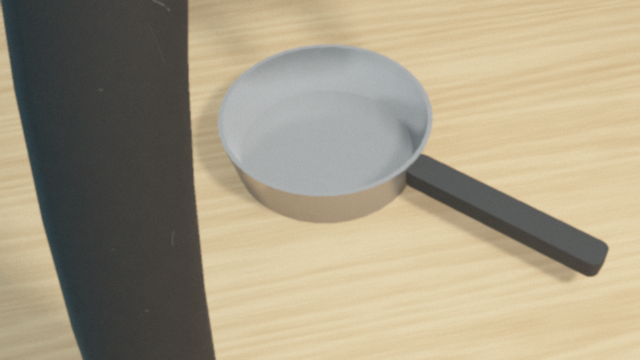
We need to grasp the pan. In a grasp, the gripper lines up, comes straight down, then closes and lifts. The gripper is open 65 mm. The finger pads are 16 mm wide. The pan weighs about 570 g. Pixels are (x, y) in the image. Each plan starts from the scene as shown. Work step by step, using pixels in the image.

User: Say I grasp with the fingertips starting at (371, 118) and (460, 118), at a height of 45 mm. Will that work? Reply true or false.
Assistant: Way in: clear.
Between the pads: nothing. They close 3 mm short of it.
Answer: false

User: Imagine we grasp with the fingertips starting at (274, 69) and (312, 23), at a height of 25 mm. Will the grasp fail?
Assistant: Way in: a finger hits the pan at (271, 59).
Answer: Yes.
